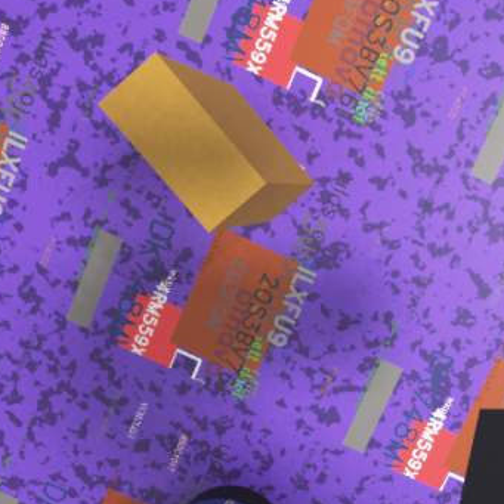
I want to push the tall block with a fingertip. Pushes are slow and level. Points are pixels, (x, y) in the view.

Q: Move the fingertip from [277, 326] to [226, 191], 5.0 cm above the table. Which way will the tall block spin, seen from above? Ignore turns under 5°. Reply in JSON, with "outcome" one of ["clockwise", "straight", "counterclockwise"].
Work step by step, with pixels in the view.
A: In the view, it goes mostly up.
The center of mass is at [222, 149]. Projected to the push's height, it's at [211, 148].
The push's line passes through the center of mass.
Pushing up, through the center of mass, slides it with almost no turn.
Answer: {"outcome": "straight"}
